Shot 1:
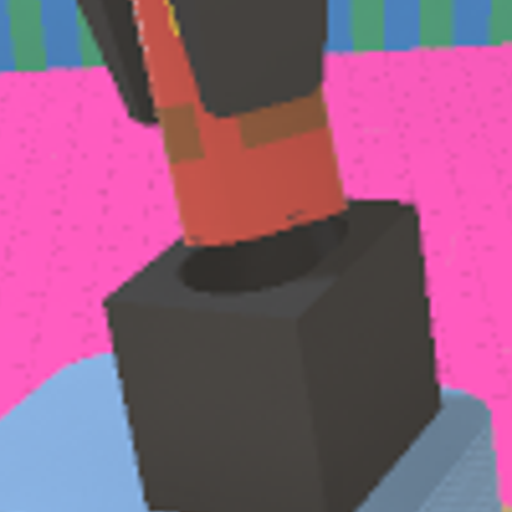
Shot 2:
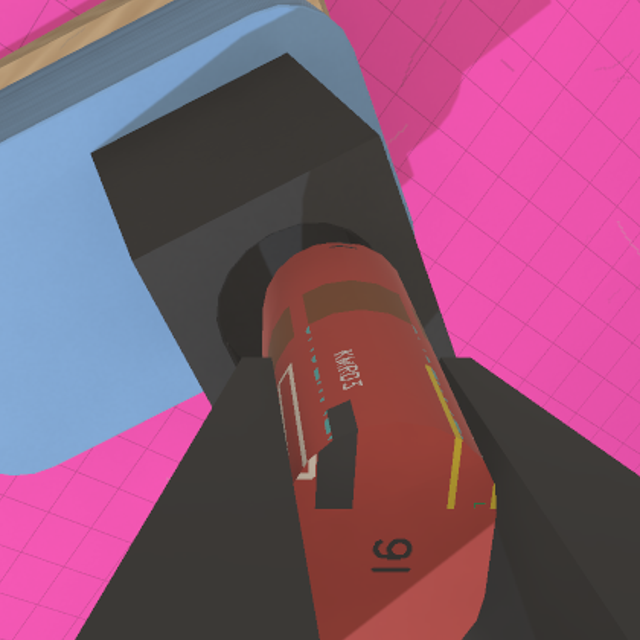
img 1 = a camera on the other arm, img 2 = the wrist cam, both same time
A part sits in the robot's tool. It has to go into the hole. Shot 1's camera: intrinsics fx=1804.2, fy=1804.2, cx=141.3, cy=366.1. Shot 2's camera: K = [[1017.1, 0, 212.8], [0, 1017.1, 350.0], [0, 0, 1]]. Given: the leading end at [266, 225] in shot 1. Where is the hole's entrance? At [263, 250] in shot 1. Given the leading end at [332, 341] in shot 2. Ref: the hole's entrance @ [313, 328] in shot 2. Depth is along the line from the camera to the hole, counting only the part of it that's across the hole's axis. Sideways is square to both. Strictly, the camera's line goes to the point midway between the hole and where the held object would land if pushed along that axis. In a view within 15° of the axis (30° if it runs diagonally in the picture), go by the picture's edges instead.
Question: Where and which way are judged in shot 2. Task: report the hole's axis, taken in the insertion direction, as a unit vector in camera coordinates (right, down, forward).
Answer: [-0.23, -0.51, 0.83]
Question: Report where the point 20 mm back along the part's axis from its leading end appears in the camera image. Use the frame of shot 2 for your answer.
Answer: [355, 428]
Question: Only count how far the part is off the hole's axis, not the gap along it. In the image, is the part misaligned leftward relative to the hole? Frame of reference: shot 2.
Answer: No
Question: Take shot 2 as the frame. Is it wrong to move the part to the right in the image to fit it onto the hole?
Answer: Yes
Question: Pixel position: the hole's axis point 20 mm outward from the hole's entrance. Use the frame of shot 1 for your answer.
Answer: [240, 113]
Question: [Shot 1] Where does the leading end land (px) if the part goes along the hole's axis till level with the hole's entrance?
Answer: [270, 250]
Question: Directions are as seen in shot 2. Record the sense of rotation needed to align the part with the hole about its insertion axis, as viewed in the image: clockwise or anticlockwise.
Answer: anticlockwise
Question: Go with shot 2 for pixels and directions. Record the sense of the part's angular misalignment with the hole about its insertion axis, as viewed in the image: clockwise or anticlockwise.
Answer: clockwise
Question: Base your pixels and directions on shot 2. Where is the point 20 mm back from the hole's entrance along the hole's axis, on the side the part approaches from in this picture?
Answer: [376, 426]
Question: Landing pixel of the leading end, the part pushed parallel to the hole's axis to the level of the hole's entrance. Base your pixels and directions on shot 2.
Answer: [322, 324]
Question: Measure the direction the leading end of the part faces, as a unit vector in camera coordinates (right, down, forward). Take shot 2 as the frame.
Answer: [0.00, -0.43, 0.90]
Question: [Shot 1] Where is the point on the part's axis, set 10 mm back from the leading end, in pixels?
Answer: [251, 153]
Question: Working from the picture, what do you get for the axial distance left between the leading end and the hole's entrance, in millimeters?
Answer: 3.8
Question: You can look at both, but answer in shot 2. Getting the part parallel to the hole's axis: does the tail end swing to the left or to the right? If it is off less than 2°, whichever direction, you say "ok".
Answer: Right
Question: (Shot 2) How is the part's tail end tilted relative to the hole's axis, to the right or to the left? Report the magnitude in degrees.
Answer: 8° left
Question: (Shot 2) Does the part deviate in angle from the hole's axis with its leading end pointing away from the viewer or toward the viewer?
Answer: Away
